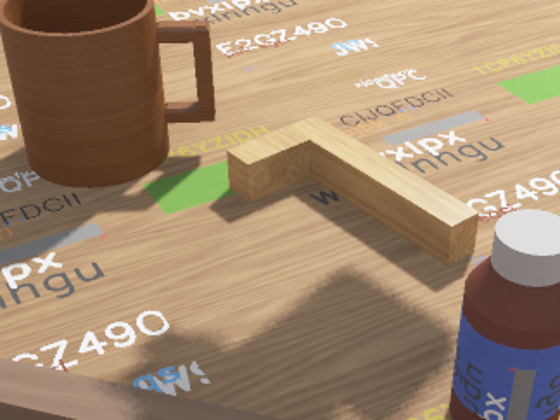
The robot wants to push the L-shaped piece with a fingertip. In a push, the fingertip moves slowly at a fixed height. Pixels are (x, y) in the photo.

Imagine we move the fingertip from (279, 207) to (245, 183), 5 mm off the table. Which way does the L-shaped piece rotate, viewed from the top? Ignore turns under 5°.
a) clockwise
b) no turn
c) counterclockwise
a
